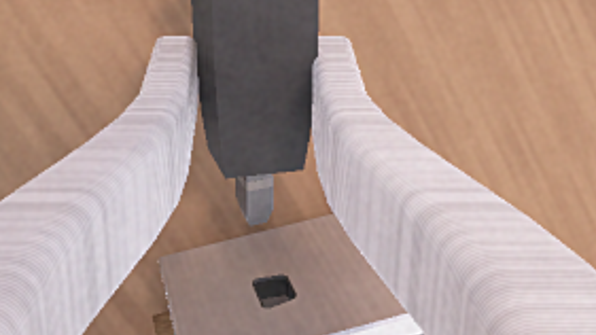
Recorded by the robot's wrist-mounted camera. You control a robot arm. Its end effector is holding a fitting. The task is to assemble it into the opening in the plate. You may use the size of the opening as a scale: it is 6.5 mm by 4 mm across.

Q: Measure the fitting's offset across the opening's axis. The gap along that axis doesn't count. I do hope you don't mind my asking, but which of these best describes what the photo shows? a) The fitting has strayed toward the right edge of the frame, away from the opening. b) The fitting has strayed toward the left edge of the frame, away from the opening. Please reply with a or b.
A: b
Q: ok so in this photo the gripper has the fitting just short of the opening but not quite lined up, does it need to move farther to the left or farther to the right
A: farther to the right
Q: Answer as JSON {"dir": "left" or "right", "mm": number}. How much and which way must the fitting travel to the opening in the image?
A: {"dir": "right", "mm": 0.8}
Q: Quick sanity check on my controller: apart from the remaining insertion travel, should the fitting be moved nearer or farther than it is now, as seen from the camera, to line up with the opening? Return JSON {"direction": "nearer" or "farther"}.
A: {"direction": "nearer"}
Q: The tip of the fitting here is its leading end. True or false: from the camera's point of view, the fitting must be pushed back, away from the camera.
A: False
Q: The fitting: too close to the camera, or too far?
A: Too far
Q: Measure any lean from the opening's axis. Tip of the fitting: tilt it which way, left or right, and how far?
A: 8° to the right
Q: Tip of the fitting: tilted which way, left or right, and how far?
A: 8° to the left
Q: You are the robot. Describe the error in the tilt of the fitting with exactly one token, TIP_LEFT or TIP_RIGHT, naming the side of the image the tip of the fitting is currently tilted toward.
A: TIP_LEFT
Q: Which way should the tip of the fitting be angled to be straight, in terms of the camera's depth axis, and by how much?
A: Away from the camera, 2°
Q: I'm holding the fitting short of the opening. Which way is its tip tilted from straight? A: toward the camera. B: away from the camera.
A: A
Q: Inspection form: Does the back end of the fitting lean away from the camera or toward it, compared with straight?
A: The back end leans 2° away from the camera.
